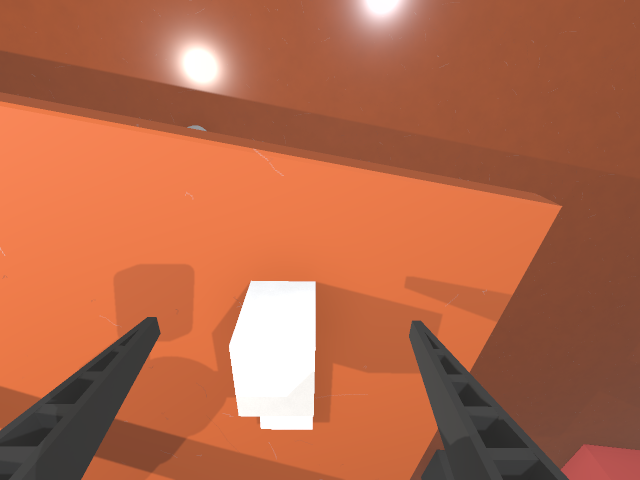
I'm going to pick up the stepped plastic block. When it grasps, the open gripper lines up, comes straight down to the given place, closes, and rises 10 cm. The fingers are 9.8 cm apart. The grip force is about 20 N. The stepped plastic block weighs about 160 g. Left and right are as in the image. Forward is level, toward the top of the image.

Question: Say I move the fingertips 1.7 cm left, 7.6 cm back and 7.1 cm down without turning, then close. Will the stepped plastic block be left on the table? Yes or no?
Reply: No

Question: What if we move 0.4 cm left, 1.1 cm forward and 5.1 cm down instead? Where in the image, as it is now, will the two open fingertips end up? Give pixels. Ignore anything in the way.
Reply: [190, 241] and [378, 245]

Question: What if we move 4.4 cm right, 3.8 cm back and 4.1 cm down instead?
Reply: [285, 326] and [458, 328]

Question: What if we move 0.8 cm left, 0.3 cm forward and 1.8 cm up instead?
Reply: [109, 356] and [403, 359]

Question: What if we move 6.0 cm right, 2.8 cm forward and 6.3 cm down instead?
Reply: [314, 202] and [496, 206]

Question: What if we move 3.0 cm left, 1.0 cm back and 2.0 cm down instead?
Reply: [118, 313] and [332, 315]

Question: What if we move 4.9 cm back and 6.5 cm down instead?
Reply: [222, 314] and [373, 316]

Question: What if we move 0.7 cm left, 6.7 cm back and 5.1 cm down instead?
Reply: [208, 353] and [363, 354]

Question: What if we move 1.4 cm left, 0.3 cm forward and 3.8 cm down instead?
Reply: [164, 268] and [362, 271]
